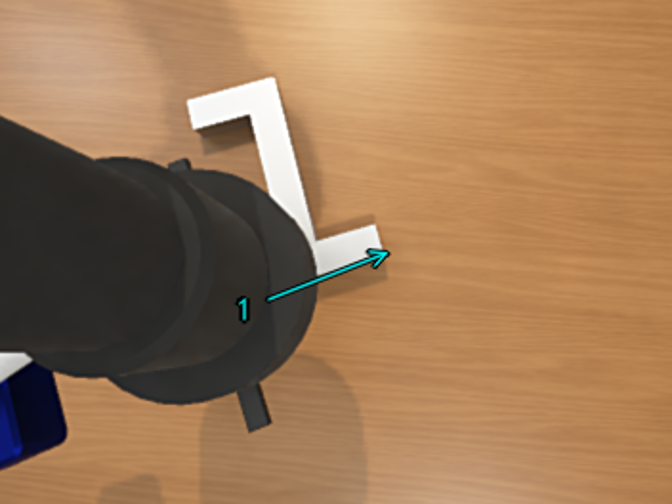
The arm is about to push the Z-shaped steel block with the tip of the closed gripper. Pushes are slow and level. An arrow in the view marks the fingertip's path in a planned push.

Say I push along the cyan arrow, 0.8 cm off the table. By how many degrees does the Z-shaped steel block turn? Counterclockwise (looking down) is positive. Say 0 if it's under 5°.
34
